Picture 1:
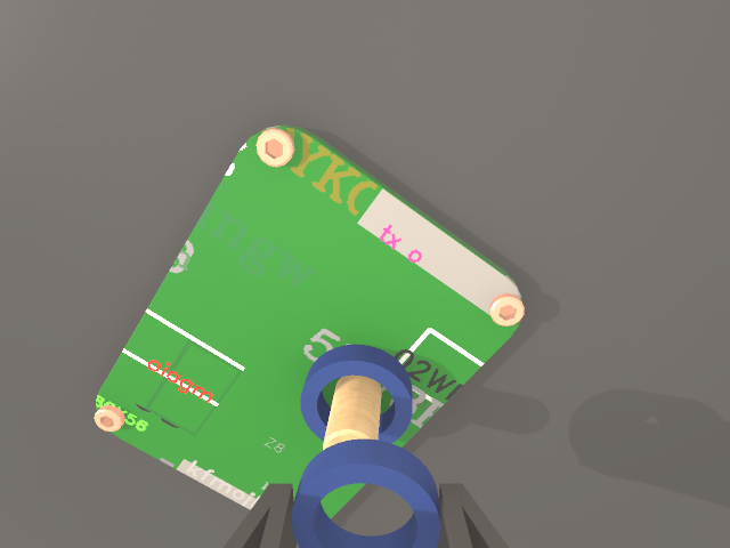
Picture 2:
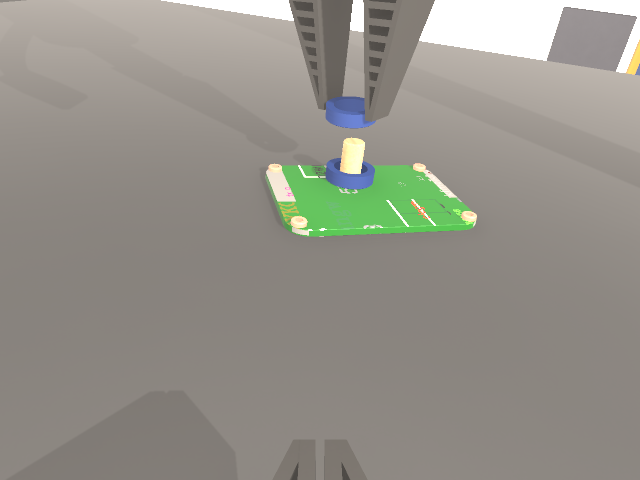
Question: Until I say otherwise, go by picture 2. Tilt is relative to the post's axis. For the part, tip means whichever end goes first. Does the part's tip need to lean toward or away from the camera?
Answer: It needs to lean toward the camera.

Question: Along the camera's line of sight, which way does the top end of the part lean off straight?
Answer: Toward the camera

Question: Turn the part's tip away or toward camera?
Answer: toward

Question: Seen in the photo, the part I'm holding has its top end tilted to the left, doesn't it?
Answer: Yes

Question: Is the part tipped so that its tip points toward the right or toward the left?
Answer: Its tip points toward the right.

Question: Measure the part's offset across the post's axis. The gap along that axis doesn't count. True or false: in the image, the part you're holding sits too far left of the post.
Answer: True

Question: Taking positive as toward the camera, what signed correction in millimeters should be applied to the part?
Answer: +2.8 mm

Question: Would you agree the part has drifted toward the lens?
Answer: No
